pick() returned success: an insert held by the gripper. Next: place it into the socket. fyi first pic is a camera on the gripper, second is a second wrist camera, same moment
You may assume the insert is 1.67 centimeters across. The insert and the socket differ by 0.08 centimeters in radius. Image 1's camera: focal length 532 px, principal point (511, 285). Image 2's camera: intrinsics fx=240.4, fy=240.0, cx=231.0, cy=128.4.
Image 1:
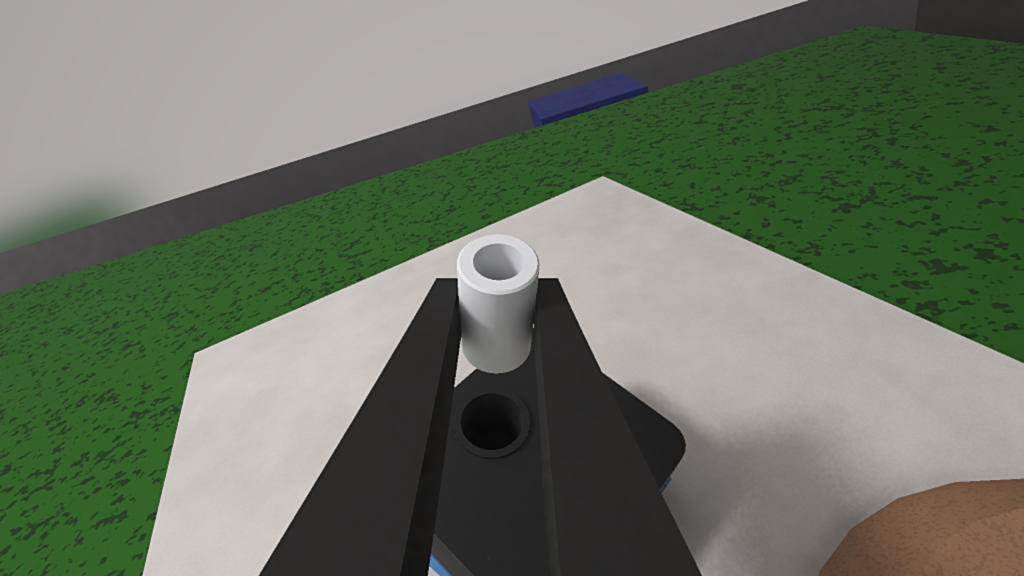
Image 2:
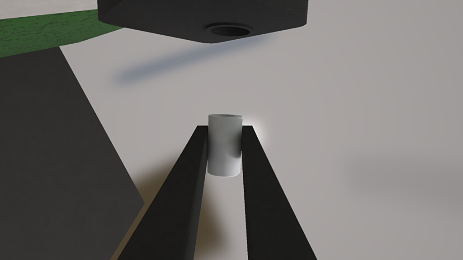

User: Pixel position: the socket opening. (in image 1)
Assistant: (491, 420)
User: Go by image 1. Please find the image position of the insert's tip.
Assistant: (496, 343)
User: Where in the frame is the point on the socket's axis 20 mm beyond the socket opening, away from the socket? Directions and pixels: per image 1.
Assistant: (492, 385)
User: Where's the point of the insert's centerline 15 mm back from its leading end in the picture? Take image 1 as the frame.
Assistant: (497, 304)
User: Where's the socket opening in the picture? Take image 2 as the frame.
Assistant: (230, 31)
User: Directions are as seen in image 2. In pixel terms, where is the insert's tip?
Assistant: (225, 115)
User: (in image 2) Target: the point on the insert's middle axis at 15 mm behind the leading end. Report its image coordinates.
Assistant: (224, 145)
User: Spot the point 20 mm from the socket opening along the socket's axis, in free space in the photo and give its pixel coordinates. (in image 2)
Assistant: (228, 76)
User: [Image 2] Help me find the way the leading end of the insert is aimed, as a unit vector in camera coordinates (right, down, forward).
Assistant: [0.04, -0.99, -0.15]
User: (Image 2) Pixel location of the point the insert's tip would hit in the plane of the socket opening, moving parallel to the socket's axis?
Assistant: (228, 31)
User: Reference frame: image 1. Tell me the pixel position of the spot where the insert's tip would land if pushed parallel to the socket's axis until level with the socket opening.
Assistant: (494, 420)
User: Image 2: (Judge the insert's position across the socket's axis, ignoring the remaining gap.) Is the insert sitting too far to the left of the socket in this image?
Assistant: Yes
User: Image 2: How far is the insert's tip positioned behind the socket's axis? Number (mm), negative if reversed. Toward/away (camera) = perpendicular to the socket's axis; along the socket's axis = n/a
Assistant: 0.1
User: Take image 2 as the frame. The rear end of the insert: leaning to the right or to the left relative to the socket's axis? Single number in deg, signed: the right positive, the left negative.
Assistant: 0
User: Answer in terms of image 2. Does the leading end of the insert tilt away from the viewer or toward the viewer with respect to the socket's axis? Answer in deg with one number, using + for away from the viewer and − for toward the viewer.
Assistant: 0
